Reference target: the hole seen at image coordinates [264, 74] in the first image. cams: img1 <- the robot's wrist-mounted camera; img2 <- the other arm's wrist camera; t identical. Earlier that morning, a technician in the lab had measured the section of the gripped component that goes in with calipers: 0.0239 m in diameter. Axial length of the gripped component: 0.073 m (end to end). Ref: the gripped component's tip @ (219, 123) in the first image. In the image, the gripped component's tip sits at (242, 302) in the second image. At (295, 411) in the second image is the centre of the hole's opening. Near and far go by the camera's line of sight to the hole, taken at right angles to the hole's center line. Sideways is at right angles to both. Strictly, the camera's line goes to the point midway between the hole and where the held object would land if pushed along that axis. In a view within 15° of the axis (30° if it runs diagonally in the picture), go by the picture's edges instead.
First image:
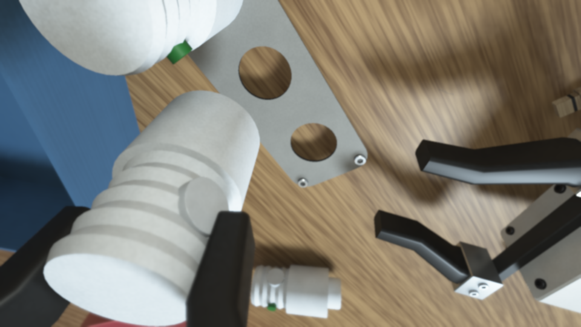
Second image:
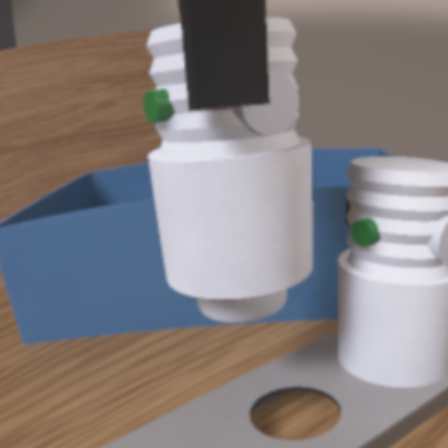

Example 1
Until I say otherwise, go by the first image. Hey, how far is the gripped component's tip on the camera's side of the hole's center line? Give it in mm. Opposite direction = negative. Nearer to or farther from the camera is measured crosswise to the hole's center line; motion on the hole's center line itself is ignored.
-17.4
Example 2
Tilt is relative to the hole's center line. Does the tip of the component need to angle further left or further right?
Further right
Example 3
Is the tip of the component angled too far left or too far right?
Too far left
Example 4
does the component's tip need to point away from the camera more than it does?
no
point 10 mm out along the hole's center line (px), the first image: (260, 82)
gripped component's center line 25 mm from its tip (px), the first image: (199, 158)
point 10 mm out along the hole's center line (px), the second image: (293, 381)
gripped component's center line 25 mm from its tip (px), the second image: (234, 214)
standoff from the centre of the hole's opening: 27.8 mm
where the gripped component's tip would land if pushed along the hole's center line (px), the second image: (251, 387)
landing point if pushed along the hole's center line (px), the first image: (237, 95)
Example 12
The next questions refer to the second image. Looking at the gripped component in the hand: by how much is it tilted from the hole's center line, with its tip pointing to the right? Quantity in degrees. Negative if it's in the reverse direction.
-1
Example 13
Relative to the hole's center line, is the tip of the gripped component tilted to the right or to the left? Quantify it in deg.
1° left
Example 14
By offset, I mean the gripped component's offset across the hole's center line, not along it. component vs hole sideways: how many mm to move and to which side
12.1 mm, right
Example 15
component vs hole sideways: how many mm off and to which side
12.1 mm, left
